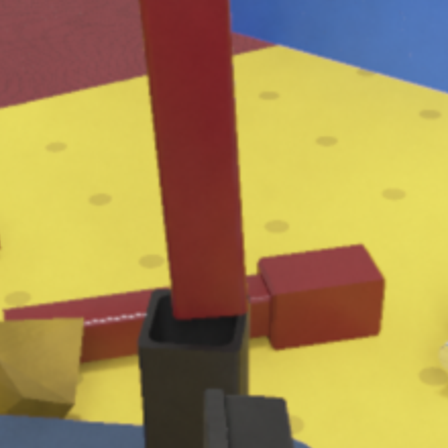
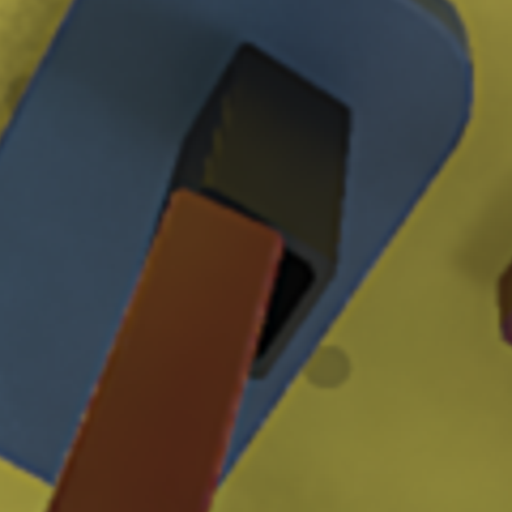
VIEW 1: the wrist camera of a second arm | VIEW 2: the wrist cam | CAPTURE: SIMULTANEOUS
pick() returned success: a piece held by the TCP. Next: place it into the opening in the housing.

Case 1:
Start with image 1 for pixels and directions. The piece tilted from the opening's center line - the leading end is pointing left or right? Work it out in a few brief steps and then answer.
Leading end at x=210, y=296
30 mm back along its center line: x=195, y=125
If it were straight, that would be at x=207, y=127
The difference has a component of 11.1 px left
At about 6.72 px/mm, that's 11.1 / 6.72 = 1.7 mm
Its back end leans asin(1.7 / 30) = 3° that way, so its leading end points right
Answer: Right

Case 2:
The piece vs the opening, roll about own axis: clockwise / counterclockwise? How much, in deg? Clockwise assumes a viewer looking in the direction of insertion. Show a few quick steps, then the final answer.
Across its leading end, its midline runs from x=173, y=299 to x=247, y=293
Matched to the opening, that would run from x=174, y=296 to x=247, y=296
So it's rolled about 8° counterclockwise
Answer: Counterclockwise, 8 degrees

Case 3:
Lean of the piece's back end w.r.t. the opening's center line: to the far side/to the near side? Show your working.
Leading end at x=210, y=296
30 mm back along its center line: x=195, y=125
If it were straight, that would be at x=207, y=127
The difference has a component of 3.1 px to the far side
At about 3.01 px/mm, that's 3.1 / 3.01 = 1.0 mm
Its back end leans asin(1.0 / 30) = 2° that way, so its leading end points to the near side
Answer: Far side

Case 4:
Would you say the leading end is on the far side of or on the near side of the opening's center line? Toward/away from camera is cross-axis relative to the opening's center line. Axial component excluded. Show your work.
Image 1: leading end at x=210, y=296, opening at x=194, y=319
Image 2: leading end at x=210, y=260, opening at x=233, y=286
Let g be the gap along the axis, d the offset away from image 1's camera, and s the offset to the right in image 1
s ≈ 2.7 mm
In image 1 it looks 3.7 mm out along the axis: 0.82 g + 0.57 d - 0.01 s = 3.7
In image 2 it looks -2.9 mm across the axis (right is positive): -0.98 d + 0.19 s = -2.9
Solving: g = 2.1 mm, d = 3.5 mm
Answer: Far side

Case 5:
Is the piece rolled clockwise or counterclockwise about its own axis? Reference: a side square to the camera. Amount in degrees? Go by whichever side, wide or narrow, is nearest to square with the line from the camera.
Clockwise, 2 degrees
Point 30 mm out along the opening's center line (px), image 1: x=189, y=152
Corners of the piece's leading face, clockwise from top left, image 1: x=174, y=280, x=246, y=274, x=248, y=313, x=173, y=319
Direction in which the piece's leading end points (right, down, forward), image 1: [0.10, 0.77, 0.63]
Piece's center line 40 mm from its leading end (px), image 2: x=140, y=466
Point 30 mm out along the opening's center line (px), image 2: x=204, y=424
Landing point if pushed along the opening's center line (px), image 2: x=212, y=252
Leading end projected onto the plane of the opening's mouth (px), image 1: x=210, y=306
